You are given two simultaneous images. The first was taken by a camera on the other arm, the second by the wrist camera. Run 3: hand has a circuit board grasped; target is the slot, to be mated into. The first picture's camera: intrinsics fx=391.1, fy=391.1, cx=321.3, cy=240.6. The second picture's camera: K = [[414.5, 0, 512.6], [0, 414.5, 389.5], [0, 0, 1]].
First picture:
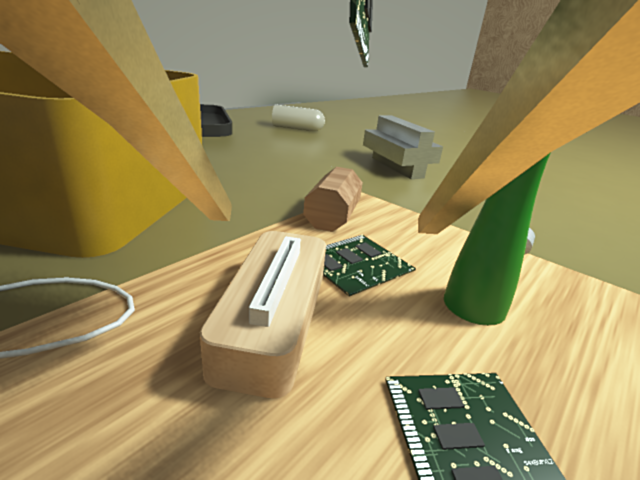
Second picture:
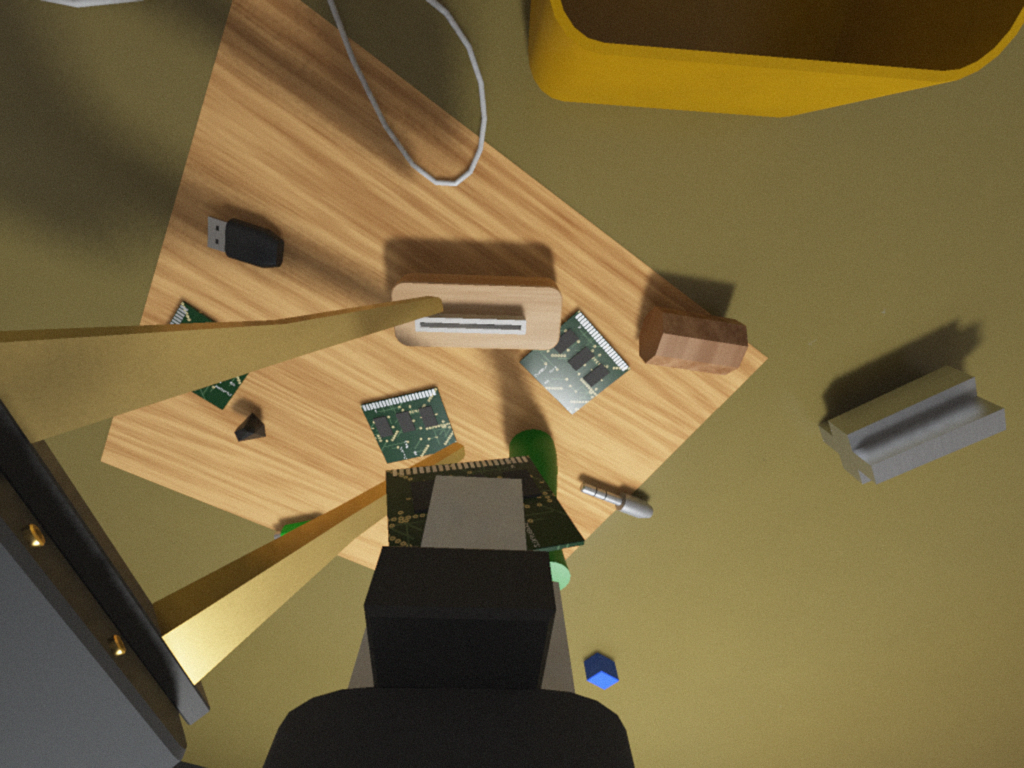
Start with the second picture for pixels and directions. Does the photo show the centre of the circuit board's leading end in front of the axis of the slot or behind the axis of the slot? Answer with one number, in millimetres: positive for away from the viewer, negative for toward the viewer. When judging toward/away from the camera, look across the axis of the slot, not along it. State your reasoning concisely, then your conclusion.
The second picture: leading end at (460, 464), slot at (470, 326)
The first picture: leading end at (360, 49), slot at (278, 268)
Let g be the gap along the axis, d the offset away from the second picture's camera, and s the offset to the right in the second picture
s ≈ 4.5 mm
In the second picture it looks 44.5 mm out along the axis: 0.32 g + 0.95 d - 0.03 s = 44.5
In the first picture it looks 63.8 mm out along the axis: 0.84 g - 0.2 d + 0.5 s = 63.8
Solving: g = 78.2 mm, d = 20.6 mm
Final answer: 20.6
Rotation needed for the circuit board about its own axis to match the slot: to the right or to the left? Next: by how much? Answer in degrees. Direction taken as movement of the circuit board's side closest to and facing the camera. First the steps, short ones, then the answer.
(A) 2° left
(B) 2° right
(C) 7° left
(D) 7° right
Across its leading end, its midline runs from (386, 472) to (526, 457)
Matched to the slot, that would run from (387, 474) to (527, 455)
So it's rolled about 2° to the right
Final answer: A
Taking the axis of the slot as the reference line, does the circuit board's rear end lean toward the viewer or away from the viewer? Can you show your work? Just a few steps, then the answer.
Leading end at (460, 464)
10 mm back along its center line: (466, 481)
If it were straight, that would be at (457, 484)
The difference has a component of 3.7 px toward the viewer
At about 2.6 px/mm, that's 3.7 / 2.6 = 1.4 mm
Its rear end leans asin(1.4 / 10) = 8° that way, so its leading end points away from the viewer
Final answer: toward
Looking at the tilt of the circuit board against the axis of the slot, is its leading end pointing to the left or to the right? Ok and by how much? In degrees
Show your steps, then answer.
Leading end at (460, 464)
10 mm back along its center line: (466, 481)
If it were straight, that would be at (457, 484)
The difference has a component of 8.1 px to the right
At about 3.3 px/mm, that's 8.1 / 3.3 = 2.5 mm
Its rear end leans asin(2.5 / 10) = 14° that way, so its leading end points to the left
Final answer: left, 14°
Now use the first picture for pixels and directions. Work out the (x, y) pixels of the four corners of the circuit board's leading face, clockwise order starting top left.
(349, 24), (356, 24), (367, 67), (363, 67)
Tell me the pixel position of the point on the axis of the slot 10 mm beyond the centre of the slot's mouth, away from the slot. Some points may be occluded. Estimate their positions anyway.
(279, 245)
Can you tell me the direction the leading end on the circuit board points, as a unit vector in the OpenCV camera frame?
[-0.02, 0.98, 0.22]
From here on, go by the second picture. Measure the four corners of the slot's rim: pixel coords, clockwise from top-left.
(419, 322), (521, 325), (520, 329), (420, 326)
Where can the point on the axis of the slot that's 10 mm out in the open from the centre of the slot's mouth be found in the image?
(469, 333)
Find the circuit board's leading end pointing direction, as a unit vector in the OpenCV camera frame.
[-0.30, -0.35, 0.89]
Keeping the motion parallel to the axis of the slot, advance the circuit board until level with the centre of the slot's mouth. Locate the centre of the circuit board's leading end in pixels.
(473, 367)
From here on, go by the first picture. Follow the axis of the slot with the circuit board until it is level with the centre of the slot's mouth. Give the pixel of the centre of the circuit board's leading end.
(333, 274)
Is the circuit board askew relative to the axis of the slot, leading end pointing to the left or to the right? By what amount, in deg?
right, 4°
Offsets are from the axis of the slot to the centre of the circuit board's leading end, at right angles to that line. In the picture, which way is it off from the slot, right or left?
right
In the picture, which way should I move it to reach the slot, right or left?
left
